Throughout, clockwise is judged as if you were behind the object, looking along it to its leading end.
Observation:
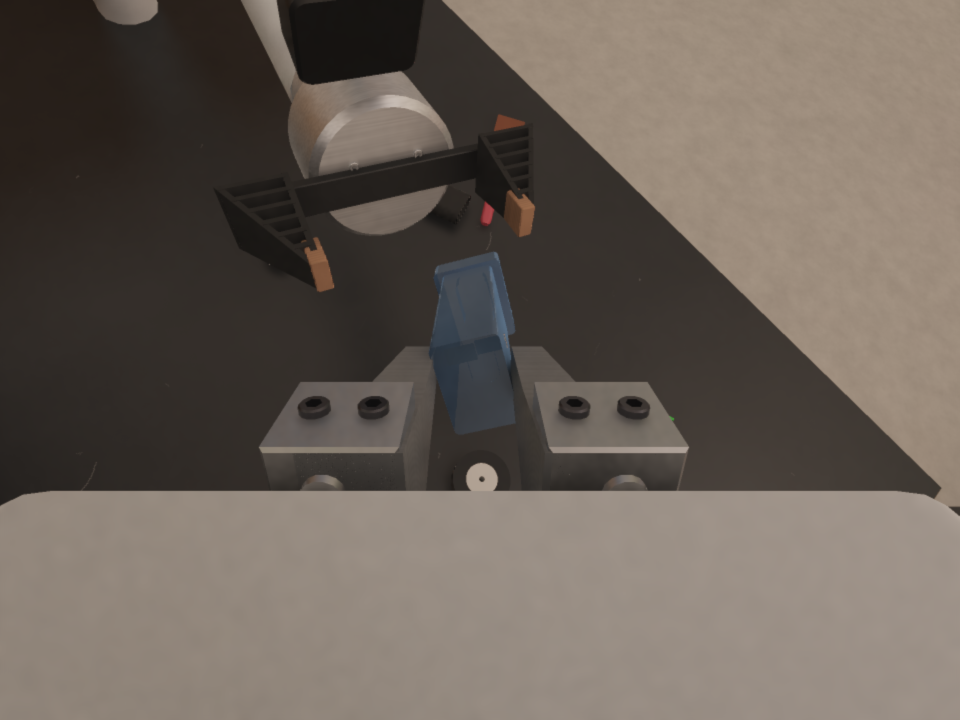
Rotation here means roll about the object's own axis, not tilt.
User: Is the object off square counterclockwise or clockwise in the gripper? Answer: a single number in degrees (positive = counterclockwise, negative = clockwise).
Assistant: 14
